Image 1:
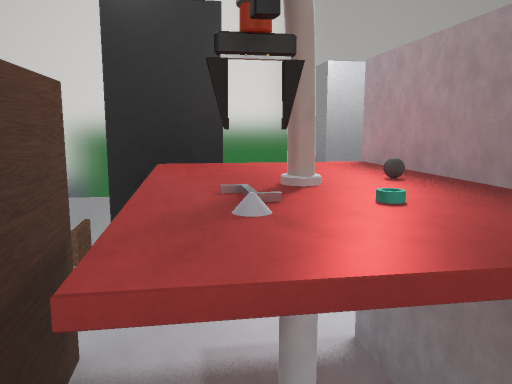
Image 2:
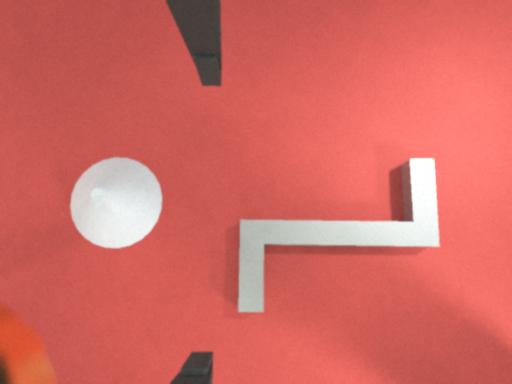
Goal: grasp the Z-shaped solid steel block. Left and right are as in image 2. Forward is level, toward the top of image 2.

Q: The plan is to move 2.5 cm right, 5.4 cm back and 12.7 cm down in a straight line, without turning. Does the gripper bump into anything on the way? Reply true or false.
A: true
